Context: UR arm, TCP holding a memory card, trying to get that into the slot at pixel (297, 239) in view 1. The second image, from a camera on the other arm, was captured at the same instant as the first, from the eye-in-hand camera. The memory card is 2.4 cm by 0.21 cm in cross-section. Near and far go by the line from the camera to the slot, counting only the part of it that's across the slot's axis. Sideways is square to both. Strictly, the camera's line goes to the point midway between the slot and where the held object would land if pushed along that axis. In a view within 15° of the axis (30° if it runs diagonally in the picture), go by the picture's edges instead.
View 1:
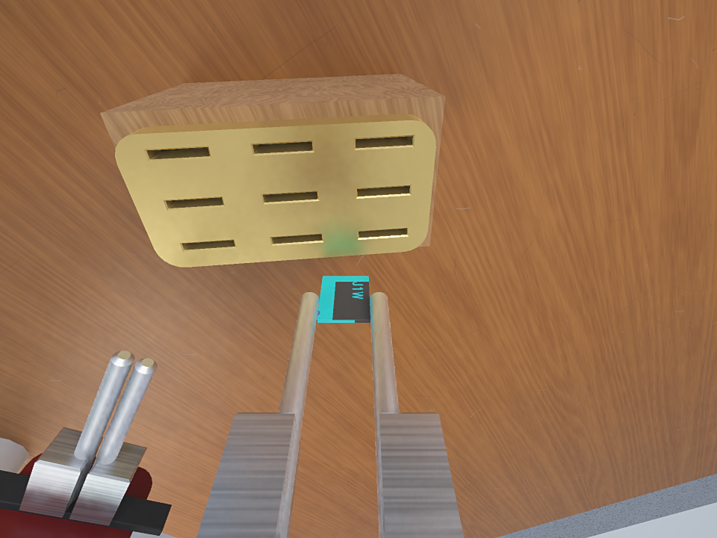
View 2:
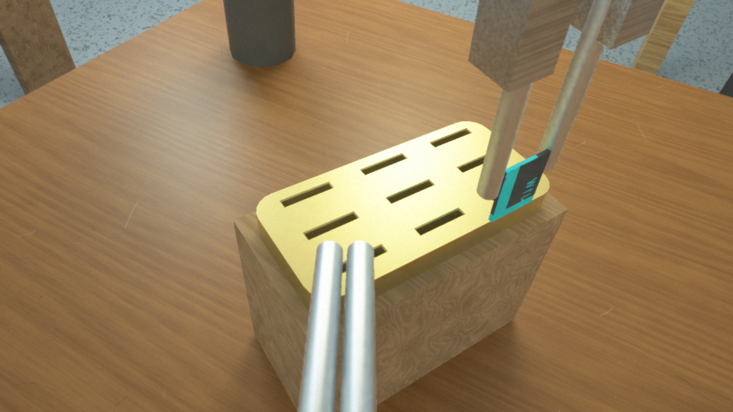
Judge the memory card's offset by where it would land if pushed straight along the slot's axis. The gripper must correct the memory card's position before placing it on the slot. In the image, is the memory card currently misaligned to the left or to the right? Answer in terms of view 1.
To the right

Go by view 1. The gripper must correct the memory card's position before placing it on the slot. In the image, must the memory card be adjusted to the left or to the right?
To the left

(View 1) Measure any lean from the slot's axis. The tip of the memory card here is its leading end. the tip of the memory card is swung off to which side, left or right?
right

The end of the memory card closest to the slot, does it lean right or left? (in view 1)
It leans right.

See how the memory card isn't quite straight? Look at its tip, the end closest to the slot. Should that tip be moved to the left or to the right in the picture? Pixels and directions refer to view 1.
Left

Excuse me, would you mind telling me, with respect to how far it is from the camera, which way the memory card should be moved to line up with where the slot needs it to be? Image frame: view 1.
Nearer the camera

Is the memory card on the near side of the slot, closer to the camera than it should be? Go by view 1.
No

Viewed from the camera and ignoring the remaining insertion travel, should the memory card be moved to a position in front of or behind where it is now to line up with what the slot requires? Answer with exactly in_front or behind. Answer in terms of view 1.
in_front

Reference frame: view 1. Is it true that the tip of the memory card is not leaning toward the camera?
No

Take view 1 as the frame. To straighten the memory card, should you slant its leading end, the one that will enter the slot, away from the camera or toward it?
away
